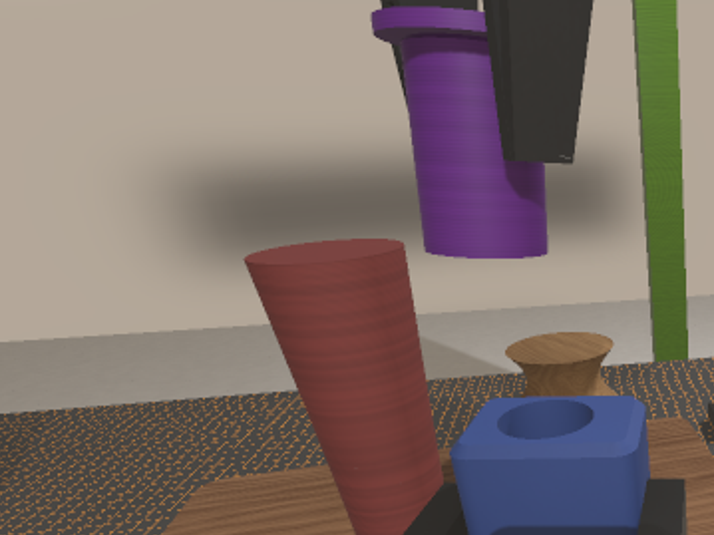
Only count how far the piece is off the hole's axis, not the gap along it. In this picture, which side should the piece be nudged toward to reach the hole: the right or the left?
It should be nudged toward the right.
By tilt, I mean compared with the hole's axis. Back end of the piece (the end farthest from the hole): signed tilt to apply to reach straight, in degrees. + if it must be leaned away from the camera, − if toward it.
-3°
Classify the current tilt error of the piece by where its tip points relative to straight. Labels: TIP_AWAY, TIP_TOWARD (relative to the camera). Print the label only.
TIP_TOWARD
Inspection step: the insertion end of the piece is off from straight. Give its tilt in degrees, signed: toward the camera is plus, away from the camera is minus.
3°
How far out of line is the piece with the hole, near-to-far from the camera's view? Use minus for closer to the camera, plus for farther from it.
-10.0 mm
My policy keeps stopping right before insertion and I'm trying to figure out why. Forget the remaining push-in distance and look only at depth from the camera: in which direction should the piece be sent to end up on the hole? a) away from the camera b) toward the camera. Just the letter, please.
a
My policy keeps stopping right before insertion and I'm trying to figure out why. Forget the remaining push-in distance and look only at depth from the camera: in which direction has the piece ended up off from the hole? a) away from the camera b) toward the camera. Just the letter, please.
b
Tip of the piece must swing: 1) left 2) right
2
